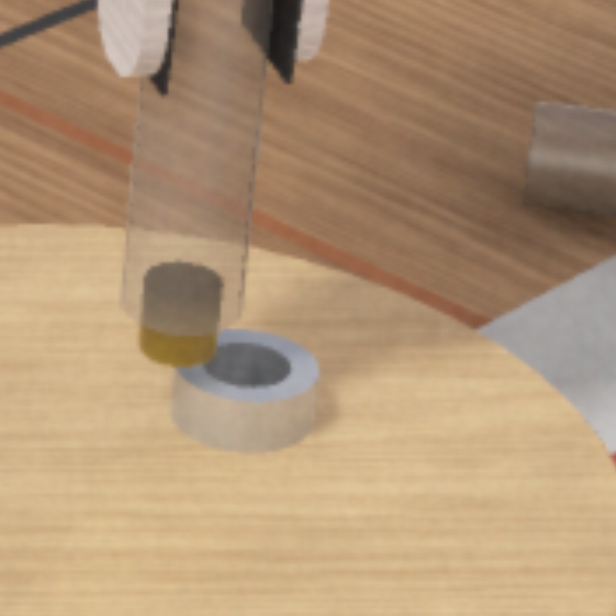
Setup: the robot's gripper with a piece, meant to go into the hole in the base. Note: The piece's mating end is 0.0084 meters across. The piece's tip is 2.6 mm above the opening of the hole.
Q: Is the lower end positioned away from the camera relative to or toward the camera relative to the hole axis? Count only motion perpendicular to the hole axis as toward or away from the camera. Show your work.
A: Lower end at [177, 348], hole at [246, 365]
Gap along the axis ≈ 2.6 mm
Pushed straight in, it lands at [175, 370]
Its miss has a component of 11.8 px toward the camera
Scale that way ≈ 4.61 px/mm
Offset = 11.8 / 4.61 = 2.6 mm
=> Toward
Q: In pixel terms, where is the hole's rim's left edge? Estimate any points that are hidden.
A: [202, 360]
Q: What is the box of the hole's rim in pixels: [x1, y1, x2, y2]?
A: [202, 343, 291, 387]
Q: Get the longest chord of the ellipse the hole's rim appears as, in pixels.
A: 89 px
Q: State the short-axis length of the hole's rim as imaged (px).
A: 44 px
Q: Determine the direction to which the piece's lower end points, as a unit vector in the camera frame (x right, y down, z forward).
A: [-0.10, 0.94, 0.34]
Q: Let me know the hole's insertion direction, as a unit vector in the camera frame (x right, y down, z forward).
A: [-0.10, 0.94, 0.34]
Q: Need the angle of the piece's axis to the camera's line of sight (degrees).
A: 61 degrees
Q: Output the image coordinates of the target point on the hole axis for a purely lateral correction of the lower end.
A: [249, 343]
